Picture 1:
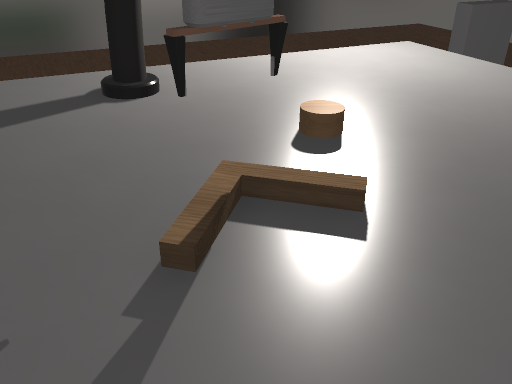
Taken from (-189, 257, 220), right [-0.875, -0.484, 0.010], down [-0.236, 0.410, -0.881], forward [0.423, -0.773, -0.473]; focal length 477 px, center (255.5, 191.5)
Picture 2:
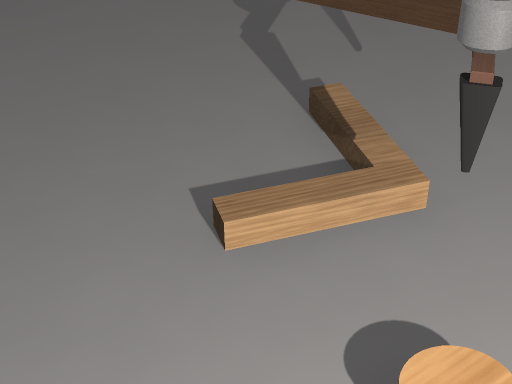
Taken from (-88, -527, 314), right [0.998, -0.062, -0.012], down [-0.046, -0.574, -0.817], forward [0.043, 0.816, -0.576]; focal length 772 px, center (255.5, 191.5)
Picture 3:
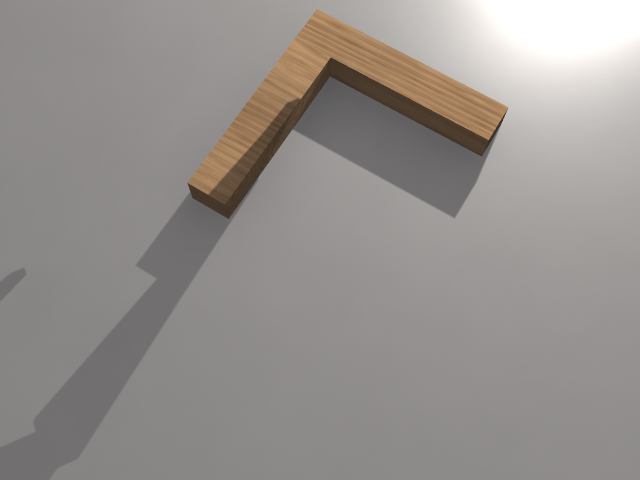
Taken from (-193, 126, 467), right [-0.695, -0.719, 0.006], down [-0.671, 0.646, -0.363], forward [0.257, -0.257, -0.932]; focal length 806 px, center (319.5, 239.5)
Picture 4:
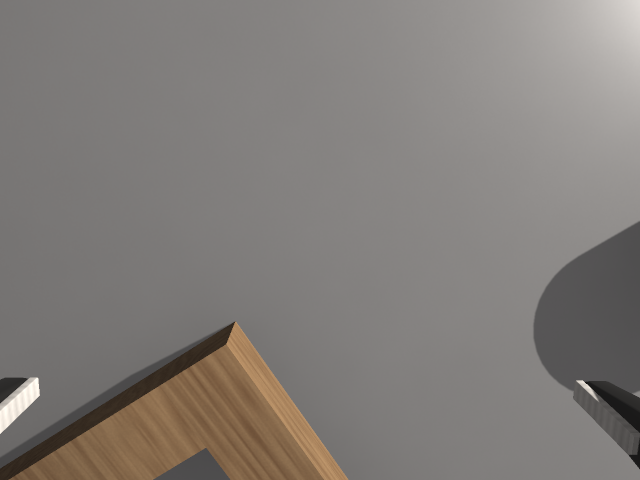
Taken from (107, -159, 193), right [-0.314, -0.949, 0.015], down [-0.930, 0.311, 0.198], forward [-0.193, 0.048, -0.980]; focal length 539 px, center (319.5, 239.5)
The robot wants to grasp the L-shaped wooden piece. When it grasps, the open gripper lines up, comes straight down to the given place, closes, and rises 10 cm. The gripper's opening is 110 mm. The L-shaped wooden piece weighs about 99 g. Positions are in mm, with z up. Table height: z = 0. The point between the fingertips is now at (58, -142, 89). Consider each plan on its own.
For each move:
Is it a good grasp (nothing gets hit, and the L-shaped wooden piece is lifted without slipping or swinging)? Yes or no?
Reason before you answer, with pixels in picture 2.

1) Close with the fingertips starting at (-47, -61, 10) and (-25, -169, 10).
Open fingertips: (278, 163) and (329, 258)
Their height above the table: 10 mm
Way in: clear.
The fingers overlap it by 13 mm from their tips.
Width at the pads: 27 mm
Once gripped, the pads press on it head-on.
Weight: about 99 g
Center of mass: (338, 168), 53 mm horizontally from the middle of where it's gripped
The pads can hold that.
Answer: Yes

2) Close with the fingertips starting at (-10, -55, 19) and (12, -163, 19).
Open fingertips: (329, 146) and (389, 237)
Their height above the table: 19 mm
Way in: clear.
The fingers overlap it by 3 mm from their tips.
Width at the pads: 27 mm
Once gripped, the pads press on it head-on.
Weight: about 99 g
Center of mass: (338, 168), 33 mm horizontally from the middle of where it's gripped
The pads can hold that.
Answer: Yes

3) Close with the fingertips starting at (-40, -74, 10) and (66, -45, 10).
Open fingertips: (289, 172) and (427, 144)
Their height above the table: 10 mm
Way in: clear.
The fingers overlap it by 12 mm from their tips.
Width at the pads: 27 mm
Once gripped, the pads press on it head-on.
Weight: about 99 g
Center of mass: (338, 168), 33 mm horizontally from the middle of where it's gripped
The pads can hold that.
Answer: Yes

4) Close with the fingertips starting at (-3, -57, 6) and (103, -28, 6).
Open fingertips: (338, 161) and (469, 135)
Their height above the table: 6 mm
Way in: clear.
The fingers overlap it by 16 mm from their tips.
Width at the pads: 27 mm
Once gripped, the pads press on it about 10° from head-on.
Weight: about 99 g
Center of mass: (338, 168), 33 mm horizontally from the middle of where it's gripped
The pads can hold that.
Answer: Yes

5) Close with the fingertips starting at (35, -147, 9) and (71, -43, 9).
Open fingertips: (418, 232) and (433, 144)
Their height above the table: 9 mm
Way in: clear.
The fingers overlap it by 13 mm from their tips.
They only catch its edge, so the first finger pushes it aside.
Answer: No
